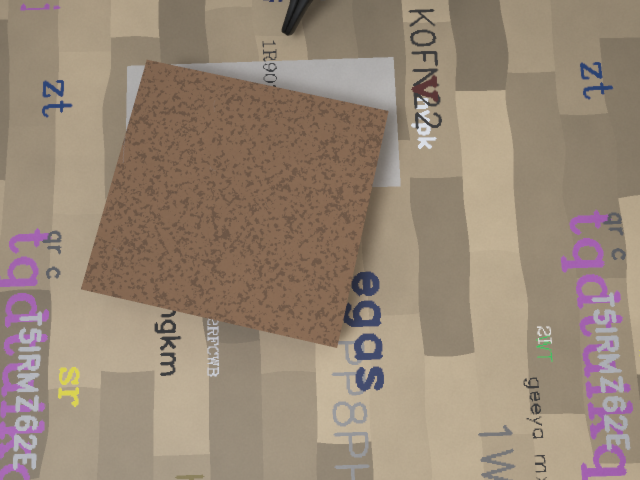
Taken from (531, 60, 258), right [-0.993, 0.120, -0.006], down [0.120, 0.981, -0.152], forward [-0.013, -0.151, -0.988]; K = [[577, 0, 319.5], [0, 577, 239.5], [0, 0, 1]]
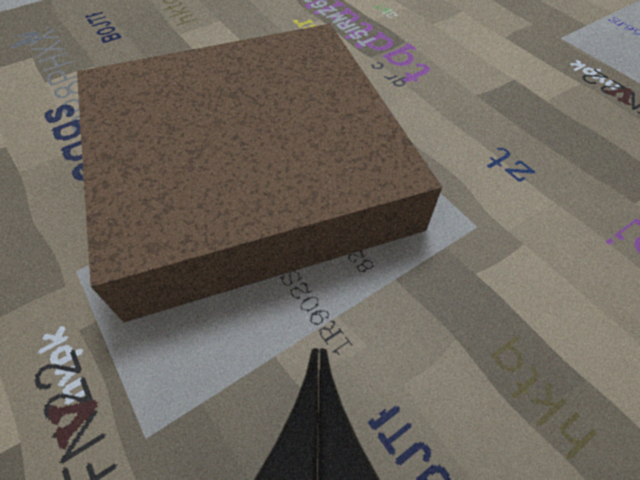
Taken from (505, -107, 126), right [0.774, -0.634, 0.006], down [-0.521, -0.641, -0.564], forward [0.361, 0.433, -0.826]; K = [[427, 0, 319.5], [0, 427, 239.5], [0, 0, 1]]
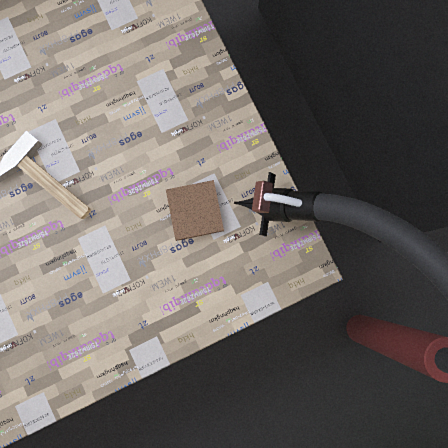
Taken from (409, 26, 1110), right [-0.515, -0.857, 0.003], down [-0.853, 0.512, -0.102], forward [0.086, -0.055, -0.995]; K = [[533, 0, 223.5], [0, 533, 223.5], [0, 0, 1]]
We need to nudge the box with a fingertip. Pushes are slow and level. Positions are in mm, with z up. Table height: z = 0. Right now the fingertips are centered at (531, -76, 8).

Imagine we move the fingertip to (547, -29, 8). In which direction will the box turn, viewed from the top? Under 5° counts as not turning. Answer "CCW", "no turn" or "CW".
no turn

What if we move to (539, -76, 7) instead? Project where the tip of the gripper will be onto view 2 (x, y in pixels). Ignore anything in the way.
(340, 339)

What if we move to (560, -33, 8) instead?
(306, 211)

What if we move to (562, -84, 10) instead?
(417, 309)
